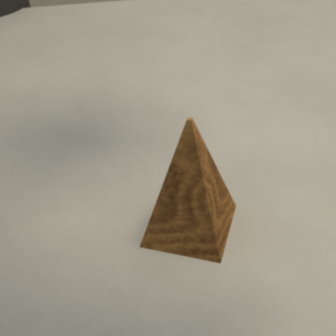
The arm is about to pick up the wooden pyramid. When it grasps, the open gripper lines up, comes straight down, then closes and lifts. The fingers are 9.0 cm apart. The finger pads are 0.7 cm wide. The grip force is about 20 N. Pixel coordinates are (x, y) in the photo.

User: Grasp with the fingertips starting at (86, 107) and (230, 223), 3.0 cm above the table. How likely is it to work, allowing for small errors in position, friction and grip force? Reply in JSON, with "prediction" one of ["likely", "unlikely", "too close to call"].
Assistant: {"prediction": "unlikely"}
